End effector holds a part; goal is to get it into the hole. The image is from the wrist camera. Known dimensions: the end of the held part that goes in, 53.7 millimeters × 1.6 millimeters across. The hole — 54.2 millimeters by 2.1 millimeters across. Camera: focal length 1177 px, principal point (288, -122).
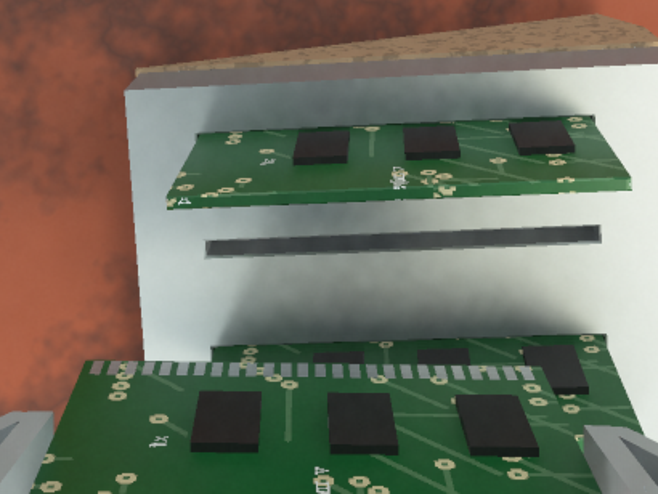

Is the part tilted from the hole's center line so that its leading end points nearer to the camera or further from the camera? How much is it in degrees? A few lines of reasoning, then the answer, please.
Leading end at (312, 369)
20 mm back along its center line: (315, 454)
If it were straight, that would be at (301, 462)
The difference has a component of 8.8 px nearer to the camera
At about 9.57 px/mm, that's 8.8 / 9.57 = 0.9 mm
Its rear end leans asin(0.9 / 20) = 3° that way, so its leading end points further from the camera
So: further, 3 deg
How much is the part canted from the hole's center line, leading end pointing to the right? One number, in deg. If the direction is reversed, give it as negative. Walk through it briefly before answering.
Leading end at (312, 369)
20 mm back along its center line: (315, 454)
If it were straight, that would be at (301, 462)
The difference has a component of 13.4 px to the right
At about 9.89 px/mm, that's 13.4 / 9.89 = 1.4 mm
Its rear end leans asin(1.4 / 20) = 4° that way, so its leading end points to the left
So: -4
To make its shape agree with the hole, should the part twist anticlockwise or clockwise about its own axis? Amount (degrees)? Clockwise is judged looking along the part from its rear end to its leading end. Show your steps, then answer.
Across its leading end, its midline runs from (91, 366) to (534, 372)
Matched to the hole, that would run from (92, 383) to (533, 355)
So it's rolled about 4° clockwise
So: anticlockwise, 4 deg
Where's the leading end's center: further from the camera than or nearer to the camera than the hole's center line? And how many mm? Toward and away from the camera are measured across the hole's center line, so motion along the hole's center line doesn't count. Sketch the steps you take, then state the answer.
Leading end at (312, 369), hole at (399, 241)
Gap along the axis ≈ 24.6 mm
Pushed straight in, it lands at (322, 285)
Its miss has a component of 48.5 px further from the camera
Scale that way ≈ 7.07 px/mm
Offset = 48.5 / 7.07 = 6.9 mm
So: further, 6.9 mm
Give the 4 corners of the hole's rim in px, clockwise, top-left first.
(206, 241), (597, 226), (598, 241), (207, 256)
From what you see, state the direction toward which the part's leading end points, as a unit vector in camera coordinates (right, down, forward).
[0.01, -0.01, 1.00]
